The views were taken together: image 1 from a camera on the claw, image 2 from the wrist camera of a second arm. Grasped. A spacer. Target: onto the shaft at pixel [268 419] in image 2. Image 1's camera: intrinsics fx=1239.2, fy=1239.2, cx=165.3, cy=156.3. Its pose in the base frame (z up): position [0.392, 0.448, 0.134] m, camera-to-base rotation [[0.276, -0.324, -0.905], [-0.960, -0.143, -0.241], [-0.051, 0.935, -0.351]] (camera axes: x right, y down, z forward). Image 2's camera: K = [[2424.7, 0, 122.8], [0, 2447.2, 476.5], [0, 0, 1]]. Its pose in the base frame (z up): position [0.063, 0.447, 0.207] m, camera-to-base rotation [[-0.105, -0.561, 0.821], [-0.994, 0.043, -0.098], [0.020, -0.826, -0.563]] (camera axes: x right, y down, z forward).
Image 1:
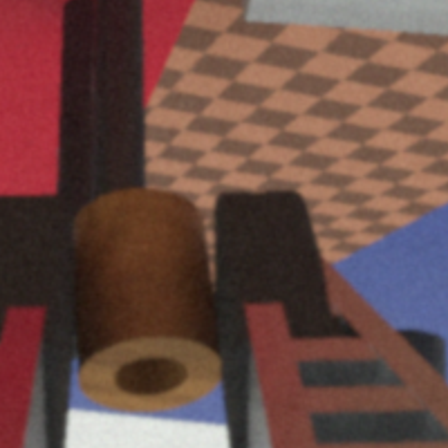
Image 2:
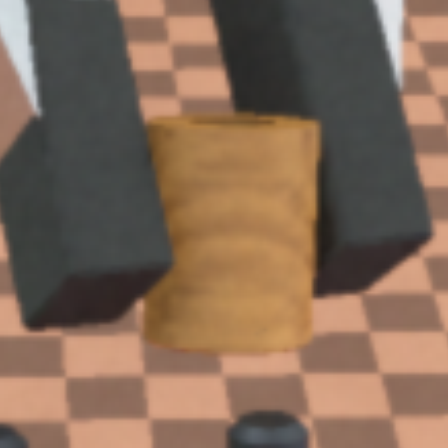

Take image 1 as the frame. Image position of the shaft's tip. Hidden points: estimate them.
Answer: (119, 268)
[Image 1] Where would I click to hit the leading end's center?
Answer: (138, 227)
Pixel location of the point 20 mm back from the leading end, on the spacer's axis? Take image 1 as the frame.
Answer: (151, 375)
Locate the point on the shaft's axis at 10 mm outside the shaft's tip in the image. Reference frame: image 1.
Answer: (119, 337)
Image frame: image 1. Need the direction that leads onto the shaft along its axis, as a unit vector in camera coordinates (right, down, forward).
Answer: [-0.02, -0.82, 0.57]
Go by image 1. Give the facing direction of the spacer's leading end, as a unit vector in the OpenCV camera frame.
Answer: [-0.08, -0.76, 0.64]
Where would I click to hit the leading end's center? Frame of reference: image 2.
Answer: (226, 339)
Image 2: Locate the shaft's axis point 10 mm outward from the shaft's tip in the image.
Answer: (269, 308)
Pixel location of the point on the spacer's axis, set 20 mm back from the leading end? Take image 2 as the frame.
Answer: (232, 123)
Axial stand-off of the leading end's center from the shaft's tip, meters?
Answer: 0.0030 m
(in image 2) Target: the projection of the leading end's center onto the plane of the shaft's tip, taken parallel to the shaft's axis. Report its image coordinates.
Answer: (226, 371)
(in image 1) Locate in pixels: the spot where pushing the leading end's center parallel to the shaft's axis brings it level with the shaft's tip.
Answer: (137, 206)
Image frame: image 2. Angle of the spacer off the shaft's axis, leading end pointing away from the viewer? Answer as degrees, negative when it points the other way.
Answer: -6
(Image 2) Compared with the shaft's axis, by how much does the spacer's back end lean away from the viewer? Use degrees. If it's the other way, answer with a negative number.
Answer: +6
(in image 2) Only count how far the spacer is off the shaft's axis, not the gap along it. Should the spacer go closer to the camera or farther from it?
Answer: Closer
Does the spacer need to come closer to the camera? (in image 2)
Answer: Yes.
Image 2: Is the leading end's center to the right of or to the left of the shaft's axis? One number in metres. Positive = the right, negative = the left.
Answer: -0.0038
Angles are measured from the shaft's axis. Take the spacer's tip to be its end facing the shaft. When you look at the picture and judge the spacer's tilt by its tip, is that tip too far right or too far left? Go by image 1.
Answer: The tip is too far left.
